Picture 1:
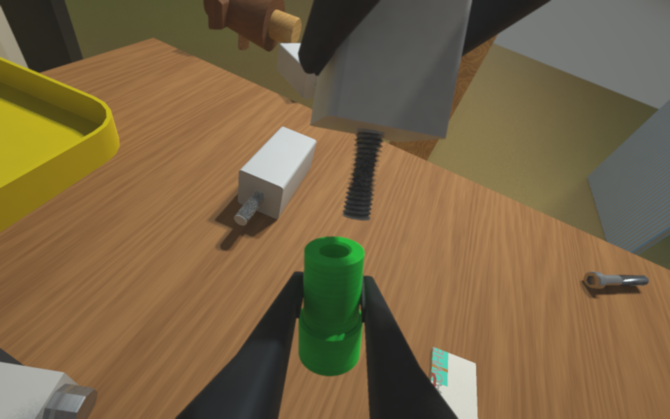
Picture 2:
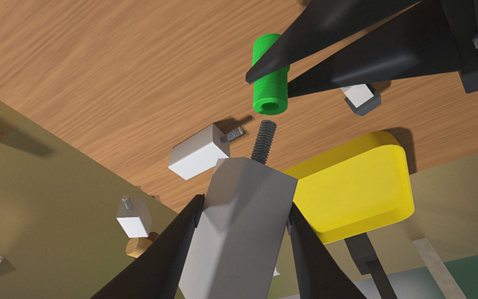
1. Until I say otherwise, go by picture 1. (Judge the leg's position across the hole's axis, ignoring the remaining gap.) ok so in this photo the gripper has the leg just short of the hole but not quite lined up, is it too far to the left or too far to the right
too far to the right

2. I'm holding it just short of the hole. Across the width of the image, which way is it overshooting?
To the right.

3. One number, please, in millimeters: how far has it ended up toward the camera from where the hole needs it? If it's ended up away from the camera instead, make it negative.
+3.9 mm

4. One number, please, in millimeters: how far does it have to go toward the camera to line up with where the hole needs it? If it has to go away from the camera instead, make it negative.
-3.9 mm

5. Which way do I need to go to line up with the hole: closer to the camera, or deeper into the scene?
Deeper into the scene.

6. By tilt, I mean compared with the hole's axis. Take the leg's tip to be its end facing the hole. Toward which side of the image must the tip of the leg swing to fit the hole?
Right

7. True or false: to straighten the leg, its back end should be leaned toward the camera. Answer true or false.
true
